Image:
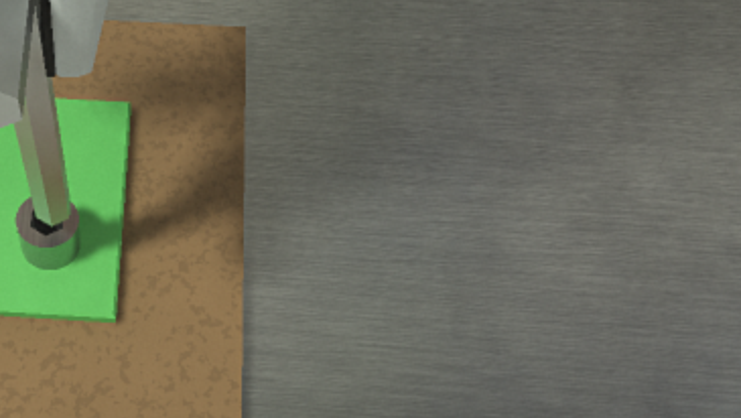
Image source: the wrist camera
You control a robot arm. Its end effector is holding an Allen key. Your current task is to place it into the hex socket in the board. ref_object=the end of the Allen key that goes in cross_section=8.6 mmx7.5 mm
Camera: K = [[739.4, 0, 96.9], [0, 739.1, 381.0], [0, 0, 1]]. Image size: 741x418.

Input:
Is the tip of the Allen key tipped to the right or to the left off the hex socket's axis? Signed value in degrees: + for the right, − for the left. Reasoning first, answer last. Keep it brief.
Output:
Tip at (53,210)
50 mm back along its center line: (21,47)
If it were straight, that would be at (32,43)
The difference has a component of 11.1 px to the left
At about 6.18 px/mm, that's 11.1 / 6.18 = 1.8 mm
Its tail end leans asin(1.8 / 50) = 2° that way, so its tip points to the right
Answer: 2

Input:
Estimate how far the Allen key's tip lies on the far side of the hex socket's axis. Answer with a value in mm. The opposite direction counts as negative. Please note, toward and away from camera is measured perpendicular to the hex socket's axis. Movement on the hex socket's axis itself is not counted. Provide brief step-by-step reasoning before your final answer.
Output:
Tip at (53,210), hex socket at (47,219)
Gap along the axis ≈ 8.4 mm
Pushed straight in, it lands at (56,229)
Its miss has a component of 11.2 px nearer to the camera
Scale that way ≈ 3.69 px/mm
Offset = 11.2 / 3.69 = 3.0 mm
Answer: -3.0

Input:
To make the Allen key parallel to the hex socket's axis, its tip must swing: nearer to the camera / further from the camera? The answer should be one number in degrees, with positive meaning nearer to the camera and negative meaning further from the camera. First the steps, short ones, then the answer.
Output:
If it were straight, the Allen key would be seen about 32° from end-on
It's seen about 32° from end-on
Its tail end leans 32 - 32 = 0°
Answer: 0

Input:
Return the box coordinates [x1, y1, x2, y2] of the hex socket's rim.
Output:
[30, 204, 64, 235]

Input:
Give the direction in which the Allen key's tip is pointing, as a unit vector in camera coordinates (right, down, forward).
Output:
[0.05, 0.31, 0.95]

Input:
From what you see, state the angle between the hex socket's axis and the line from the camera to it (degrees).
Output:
32

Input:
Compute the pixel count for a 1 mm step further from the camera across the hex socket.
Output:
3.7
